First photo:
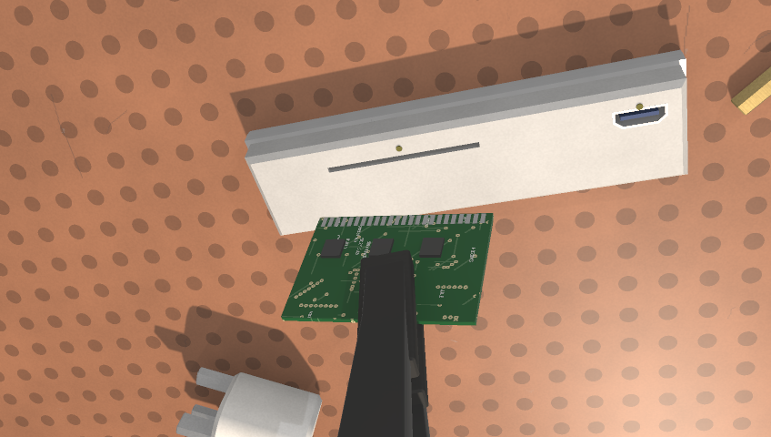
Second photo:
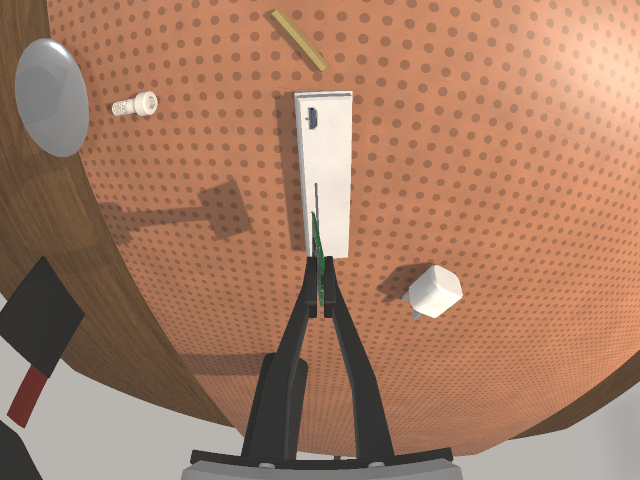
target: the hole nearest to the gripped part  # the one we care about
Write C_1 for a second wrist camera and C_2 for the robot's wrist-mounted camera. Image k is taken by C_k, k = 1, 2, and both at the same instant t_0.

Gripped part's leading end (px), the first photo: (403, 216)
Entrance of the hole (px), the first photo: (402, 157)
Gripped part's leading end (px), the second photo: (313, 239)
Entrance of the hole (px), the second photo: (317, 211)
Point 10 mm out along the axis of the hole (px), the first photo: (399, 175)

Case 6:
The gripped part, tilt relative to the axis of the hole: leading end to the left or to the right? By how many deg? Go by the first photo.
Right, 7°
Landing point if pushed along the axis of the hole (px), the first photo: (412, 142)

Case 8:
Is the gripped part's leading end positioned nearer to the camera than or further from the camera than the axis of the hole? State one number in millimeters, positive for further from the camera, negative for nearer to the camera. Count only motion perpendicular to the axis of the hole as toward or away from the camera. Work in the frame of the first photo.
-6.2

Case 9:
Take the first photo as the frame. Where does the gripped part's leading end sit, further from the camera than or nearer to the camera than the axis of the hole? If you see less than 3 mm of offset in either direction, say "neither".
Nearer
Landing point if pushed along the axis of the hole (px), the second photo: (310, 207)
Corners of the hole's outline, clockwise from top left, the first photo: (328, 167), (478, 142), (479, 147), (330, 172)
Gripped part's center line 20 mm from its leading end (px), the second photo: (317, 263)
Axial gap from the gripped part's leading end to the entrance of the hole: 37.6 mm
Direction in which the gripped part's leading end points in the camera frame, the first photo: [0.22, -0.71, 0.67]

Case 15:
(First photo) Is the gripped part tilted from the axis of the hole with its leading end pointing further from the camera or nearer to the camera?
Nearer

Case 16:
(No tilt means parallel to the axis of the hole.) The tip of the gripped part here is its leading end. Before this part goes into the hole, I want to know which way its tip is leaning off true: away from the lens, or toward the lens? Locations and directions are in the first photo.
Toward the lens
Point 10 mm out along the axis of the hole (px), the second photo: (318, 219)
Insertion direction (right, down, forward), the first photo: [0.09, -0.63, 0.77]
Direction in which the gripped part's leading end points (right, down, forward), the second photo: [-0.15, -0.75, 0.65]
